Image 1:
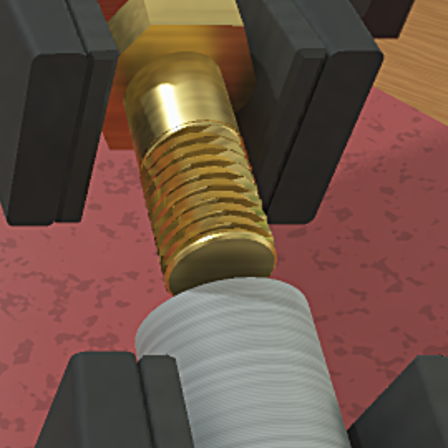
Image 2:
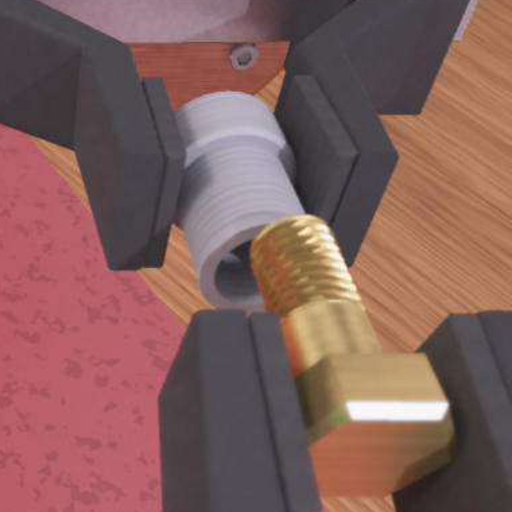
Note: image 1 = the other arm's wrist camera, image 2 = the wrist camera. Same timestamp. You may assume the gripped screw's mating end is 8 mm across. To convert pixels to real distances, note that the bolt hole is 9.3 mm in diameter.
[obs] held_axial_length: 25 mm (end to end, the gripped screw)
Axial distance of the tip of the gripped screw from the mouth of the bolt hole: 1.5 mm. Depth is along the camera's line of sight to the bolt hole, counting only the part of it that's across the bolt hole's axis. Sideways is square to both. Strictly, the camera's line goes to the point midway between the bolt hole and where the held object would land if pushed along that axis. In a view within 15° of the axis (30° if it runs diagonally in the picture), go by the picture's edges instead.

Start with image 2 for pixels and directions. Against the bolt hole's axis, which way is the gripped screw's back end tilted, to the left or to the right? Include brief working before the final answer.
Leading end at [289, 244]
20 mm back along its center line: [348, 405]
If it were straight, that would be at [355, 398]
The difference has a component of 8.7 px to the left
At about 13.38 px/mm, that's 8.7 / 13.38 = 0.7 mm
Its back end leans asin(0.7 / 20) = 2° that way, so its leading end points to the right
Answer: Left
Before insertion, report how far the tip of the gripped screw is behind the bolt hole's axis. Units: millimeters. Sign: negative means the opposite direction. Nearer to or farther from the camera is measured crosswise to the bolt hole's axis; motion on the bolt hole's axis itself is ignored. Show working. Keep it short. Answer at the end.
Image 2: leading end at [289, 244], bolt hole at [259, 271]
Image 1: leading end at [220, 273], bolt hole at [219, 329]
Let g be the gap along the axis, d the offset away from image 2's camera, and s the offset to the right in image 2
s ≈ 3.5 mm
In image 2 it looks -1.6 mm out along the axis: 0.69 g + 0.72 d - 0.02 s = -1.6
In image 1 it looks 3.9 mm out along the axis: 0.84 g - 0.3 d + 0.45 s = 3.9
Solving: g = 1.5 mm, d = -3.6 mm
Answer: -3.6
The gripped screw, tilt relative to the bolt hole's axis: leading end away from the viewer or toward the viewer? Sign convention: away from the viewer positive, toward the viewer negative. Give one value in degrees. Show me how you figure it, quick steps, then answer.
If it were straight, the gripped screw would be seen about 43° from end-on
It's seen about 45° from end-on
Its back end leans 45 - 43 = 2° away from the viewer, so its leading end points toward the viewer
Answer: -2
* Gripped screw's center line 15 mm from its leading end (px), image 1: [182, 131]
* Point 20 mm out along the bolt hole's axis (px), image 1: [173, 138]
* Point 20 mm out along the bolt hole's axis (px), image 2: [315, 421]
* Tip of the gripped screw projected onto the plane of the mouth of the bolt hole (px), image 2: [285, 234]
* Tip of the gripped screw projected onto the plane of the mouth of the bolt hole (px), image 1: [224, 289]
